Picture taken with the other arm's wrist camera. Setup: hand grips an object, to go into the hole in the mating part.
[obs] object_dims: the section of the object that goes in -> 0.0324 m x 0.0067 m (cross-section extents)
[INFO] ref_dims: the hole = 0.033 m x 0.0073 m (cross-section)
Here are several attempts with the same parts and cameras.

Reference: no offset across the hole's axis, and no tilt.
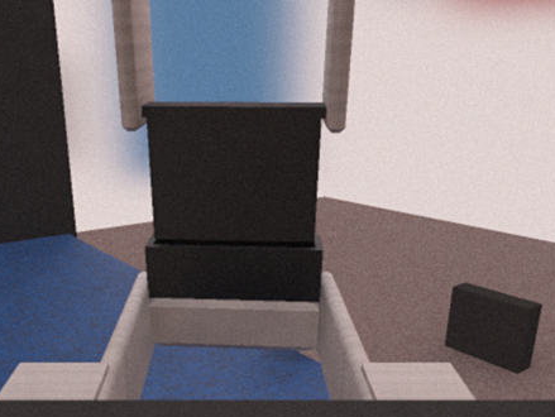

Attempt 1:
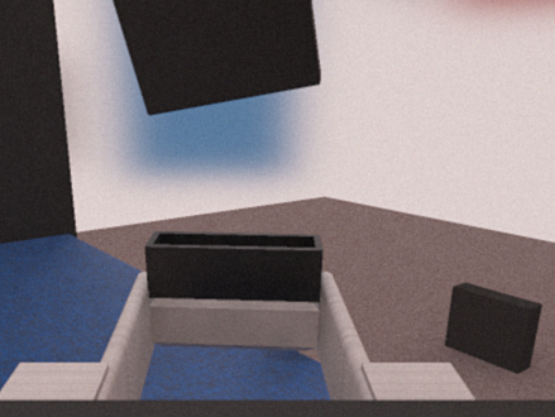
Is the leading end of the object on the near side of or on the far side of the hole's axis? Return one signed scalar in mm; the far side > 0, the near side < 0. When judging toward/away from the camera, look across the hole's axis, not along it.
0
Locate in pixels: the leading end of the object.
(233, 95)
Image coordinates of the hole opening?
(234, 240)
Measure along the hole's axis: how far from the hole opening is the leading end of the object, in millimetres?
28 mm

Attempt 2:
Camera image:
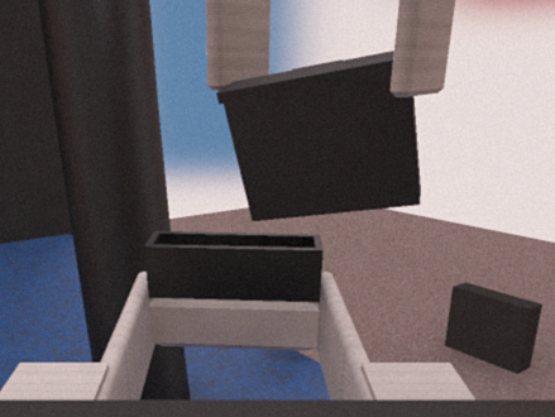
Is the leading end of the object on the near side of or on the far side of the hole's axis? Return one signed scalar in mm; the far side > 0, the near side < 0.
-1
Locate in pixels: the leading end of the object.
(334, 206)
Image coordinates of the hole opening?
(234, 240)
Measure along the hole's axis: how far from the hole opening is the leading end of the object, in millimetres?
8 mm

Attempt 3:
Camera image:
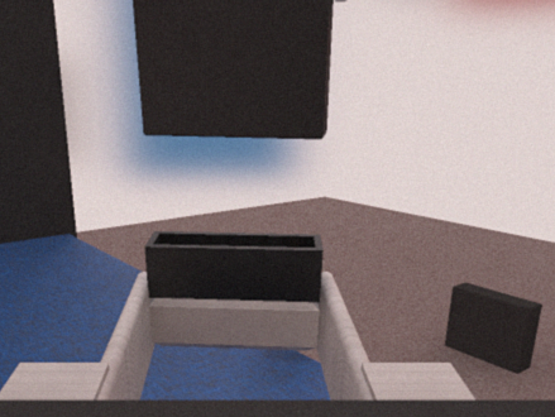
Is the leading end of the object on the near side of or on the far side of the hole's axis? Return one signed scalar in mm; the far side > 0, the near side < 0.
-7
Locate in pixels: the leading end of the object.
(234, 134)
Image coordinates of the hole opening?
(234, 240)
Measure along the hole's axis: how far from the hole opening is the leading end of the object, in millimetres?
22 mm

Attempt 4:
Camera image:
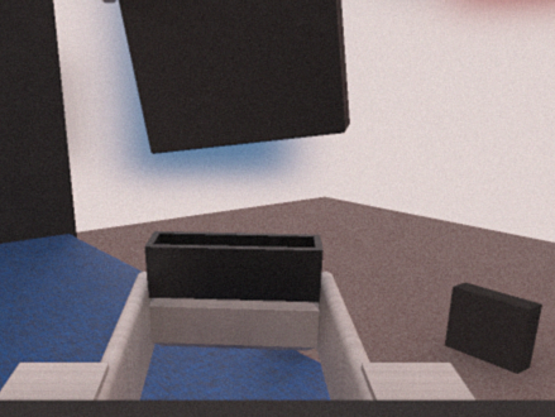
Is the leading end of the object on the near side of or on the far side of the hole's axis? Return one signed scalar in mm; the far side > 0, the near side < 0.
-17
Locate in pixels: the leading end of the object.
(248, 140)
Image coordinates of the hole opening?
(234, 240)
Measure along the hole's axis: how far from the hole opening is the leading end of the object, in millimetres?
23 mm
